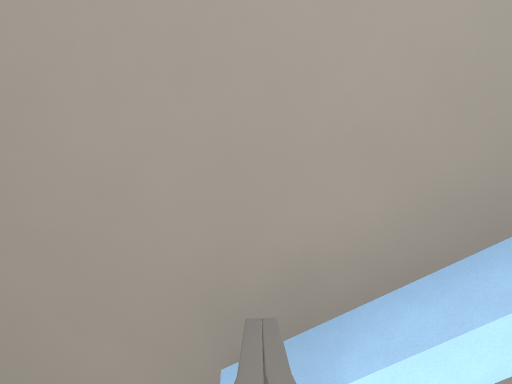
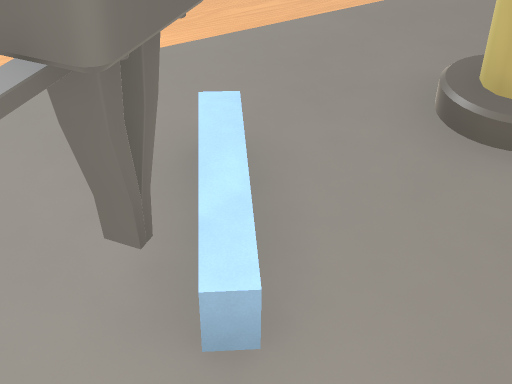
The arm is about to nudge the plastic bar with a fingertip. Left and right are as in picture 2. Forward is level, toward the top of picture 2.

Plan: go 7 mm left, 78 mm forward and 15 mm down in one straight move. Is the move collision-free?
Yes
